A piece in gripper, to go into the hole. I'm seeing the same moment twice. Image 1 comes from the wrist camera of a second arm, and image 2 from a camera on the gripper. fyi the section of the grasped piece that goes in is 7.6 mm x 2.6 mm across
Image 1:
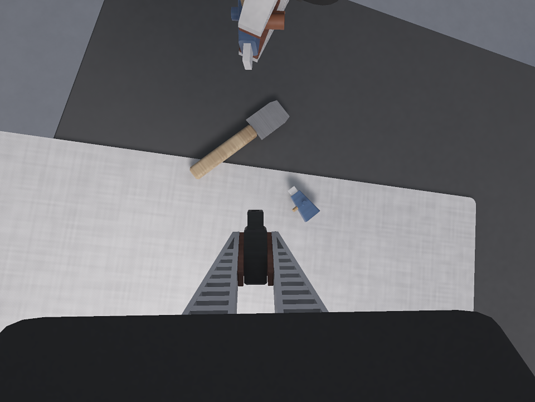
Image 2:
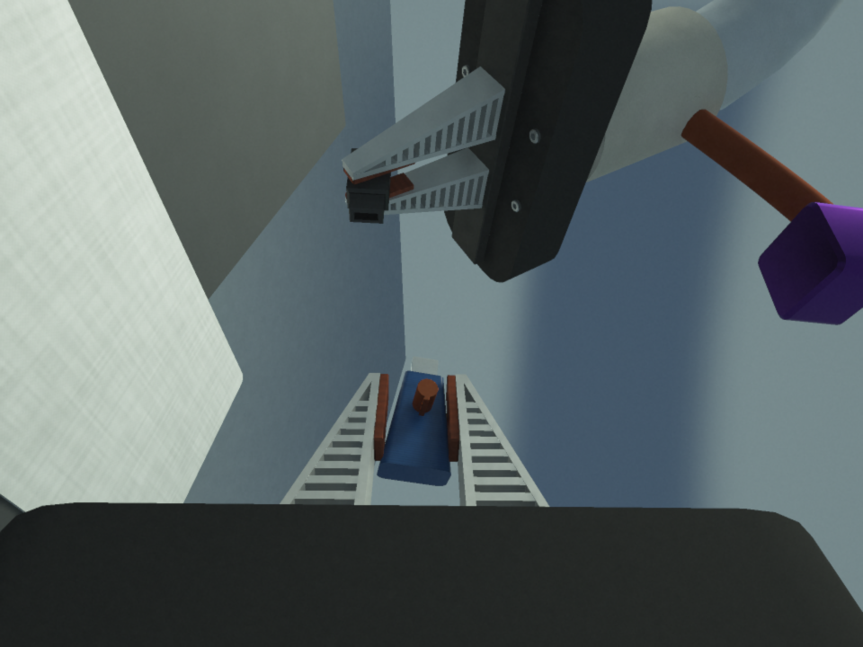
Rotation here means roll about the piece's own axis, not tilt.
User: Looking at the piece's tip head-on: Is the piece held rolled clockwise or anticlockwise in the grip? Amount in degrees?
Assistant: 9° anticlockwise
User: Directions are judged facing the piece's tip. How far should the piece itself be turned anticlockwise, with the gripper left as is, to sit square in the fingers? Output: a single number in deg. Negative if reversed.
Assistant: -9
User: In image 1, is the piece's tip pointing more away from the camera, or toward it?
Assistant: Toward
